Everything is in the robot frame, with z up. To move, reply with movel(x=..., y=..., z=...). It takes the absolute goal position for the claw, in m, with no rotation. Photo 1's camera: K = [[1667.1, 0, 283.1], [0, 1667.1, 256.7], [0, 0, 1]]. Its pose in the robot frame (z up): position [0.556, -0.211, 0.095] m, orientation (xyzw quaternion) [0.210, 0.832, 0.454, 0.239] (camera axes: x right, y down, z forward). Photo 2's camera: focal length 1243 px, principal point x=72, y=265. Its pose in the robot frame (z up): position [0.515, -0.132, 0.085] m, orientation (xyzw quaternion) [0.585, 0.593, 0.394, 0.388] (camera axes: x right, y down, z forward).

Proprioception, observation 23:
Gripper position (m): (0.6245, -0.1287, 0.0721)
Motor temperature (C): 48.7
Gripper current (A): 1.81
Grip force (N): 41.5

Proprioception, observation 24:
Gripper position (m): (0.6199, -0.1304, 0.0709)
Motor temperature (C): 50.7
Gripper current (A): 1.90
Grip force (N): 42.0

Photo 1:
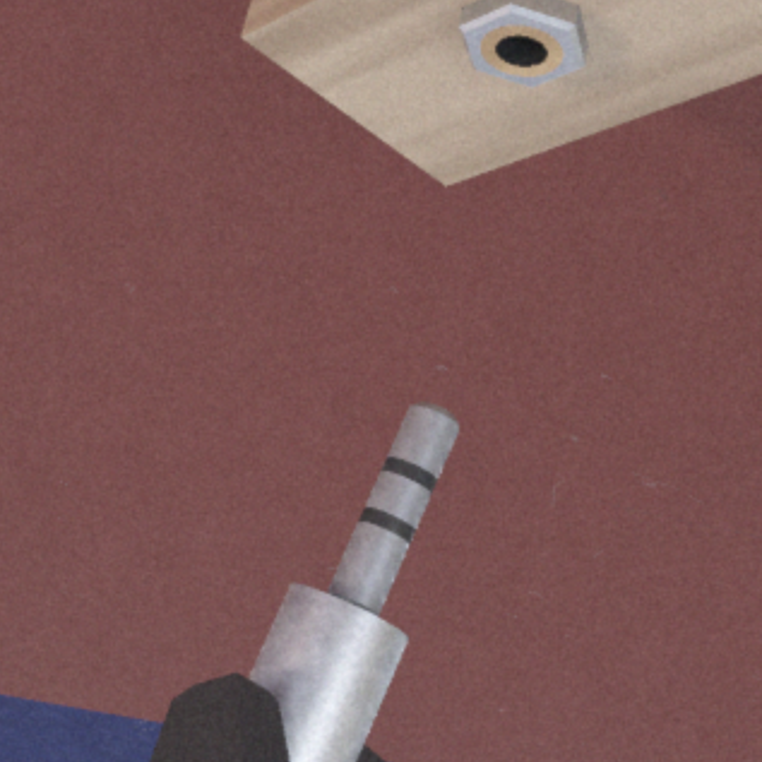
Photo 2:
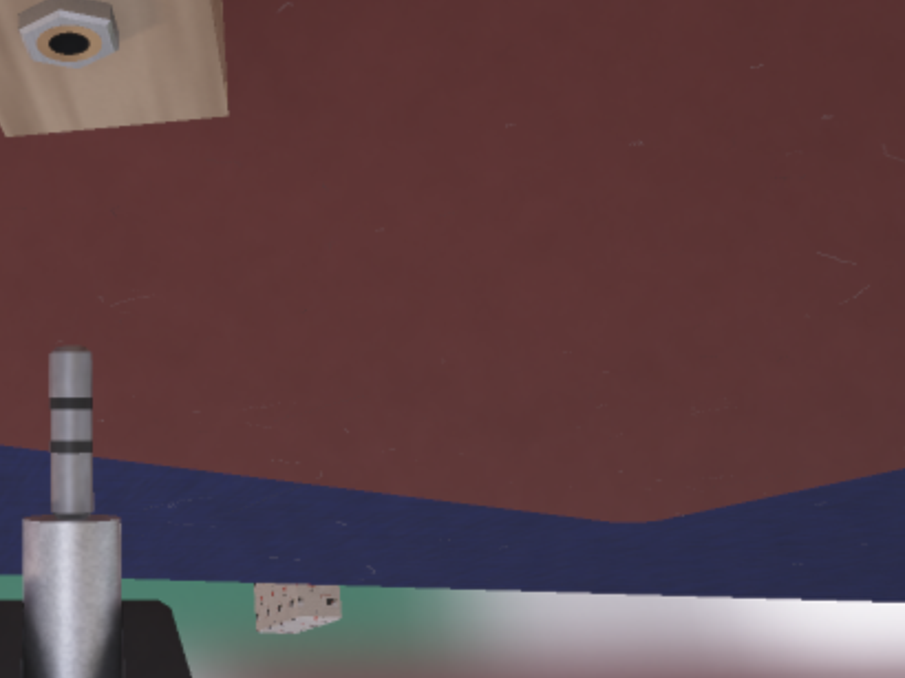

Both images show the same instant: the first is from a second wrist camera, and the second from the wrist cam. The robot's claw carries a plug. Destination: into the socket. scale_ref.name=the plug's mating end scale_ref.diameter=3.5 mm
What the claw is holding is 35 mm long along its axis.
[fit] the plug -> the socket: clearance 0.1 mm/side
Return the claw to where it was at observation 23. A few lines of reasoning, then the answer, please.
Now at (0.6199, -0.1304, 0.0709)
Move by (0.0046, 0.0017, 0.0012)
x: 0.6199 + 0.0046 = 0.6245
y: -0.1304 + 0.0017 = -0.1287
z: 0.0709 + 0.0012 = 0.0721
So: movel(x=0.6245, y=-0.1287, z=0.0721)

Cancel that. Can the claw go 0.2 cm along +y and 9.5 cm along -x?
movel(x=0.5249, y=-0.1284, z=0.0709)

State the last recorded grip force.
42.0 N
